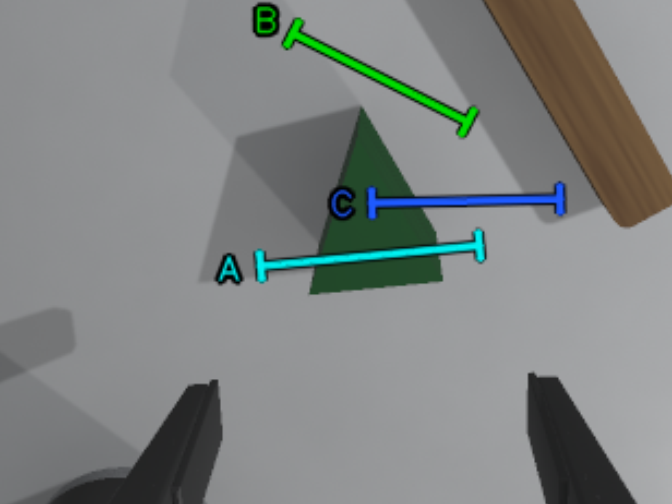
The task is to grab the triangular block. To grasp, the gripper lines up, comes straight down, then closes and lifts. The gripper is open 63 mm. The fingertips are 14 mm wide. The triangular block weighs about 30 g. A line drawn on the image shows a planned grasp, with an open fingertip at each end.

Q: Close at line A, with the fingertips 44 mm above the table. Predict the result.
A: The fingers miss it, and close on air.
